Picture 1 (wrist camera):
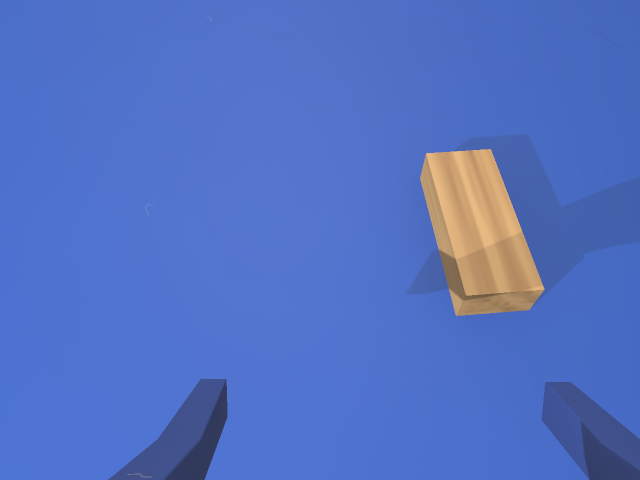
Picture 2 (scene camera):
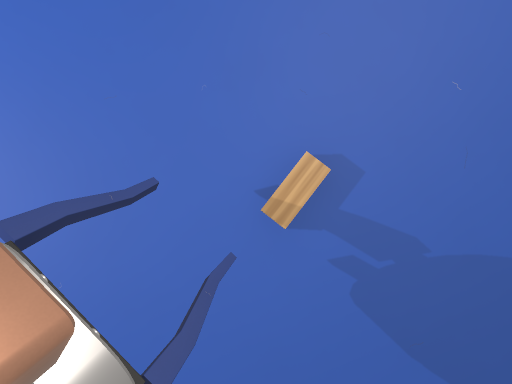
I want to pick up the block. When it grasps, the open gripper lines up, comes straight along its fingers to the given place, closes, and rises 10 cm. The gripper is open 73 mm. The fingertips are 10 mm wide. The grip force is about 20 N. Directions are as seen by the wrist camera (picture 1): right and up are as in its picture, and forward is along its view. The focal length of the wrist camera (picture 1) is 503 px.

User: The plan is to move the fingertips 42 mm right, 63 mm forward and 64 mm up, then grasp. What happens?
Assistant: The fingers miss it, and close on air.

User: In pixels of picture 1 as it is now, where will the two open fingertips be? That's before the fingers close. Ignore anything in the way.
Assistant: (377, 164) and (582, 165)
